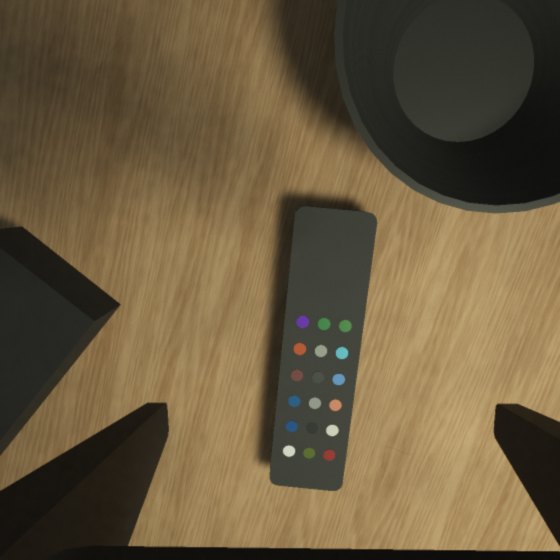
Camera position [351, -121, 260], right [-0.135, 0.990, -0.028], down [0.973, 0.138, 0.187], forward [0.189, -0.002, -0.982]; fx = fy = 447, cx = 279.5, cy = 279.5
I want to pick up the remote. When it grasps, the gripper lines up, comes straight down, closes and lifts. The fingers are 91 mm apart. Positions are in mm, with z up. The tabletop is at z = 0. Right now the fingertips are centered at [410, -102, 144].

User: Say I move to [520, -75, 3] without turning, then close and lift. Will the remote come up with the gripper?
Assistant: Yes

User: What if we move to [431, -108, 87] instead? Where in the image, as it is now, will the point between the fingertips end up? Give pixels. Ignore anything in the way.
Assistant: [297, 394]

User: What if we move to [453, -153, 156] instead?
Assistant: [125, 558]
